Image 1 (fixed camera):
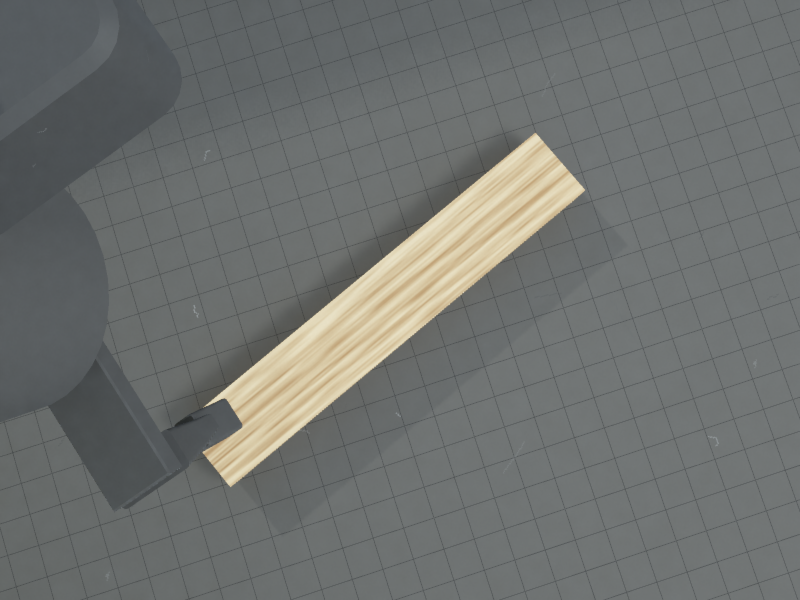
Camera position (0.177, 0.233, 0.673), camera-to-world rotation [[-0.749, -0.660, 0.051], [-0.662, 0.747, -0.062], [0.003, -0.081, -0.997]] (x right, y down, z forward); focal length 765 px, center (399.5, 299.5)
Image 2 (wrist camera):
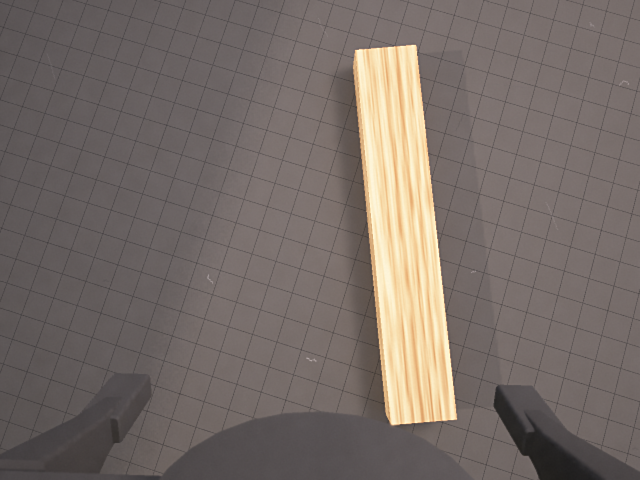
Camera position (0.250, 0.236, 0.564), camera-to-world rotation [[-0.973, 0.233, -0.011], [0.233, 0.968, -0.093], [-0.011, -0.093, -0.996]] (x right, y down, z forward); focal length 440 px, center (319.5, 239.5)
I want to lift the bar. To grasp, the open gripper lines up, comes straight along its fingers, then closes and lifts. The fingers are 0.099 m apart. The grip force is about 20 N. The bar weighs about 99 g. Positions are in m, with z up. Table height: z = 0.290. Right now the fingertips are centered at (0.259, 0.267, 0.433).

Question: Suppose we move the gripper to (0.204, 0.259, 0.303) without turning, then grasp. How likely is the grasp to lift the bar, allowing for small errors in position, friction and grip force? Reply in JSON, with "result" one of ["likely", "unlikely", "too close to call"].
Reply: {"result": "likely"}

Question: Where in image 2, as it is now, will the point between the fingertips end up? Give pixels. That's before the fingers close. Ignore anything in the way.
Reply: (410, 300)

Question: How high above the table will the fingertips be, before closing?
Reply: 0.013 m
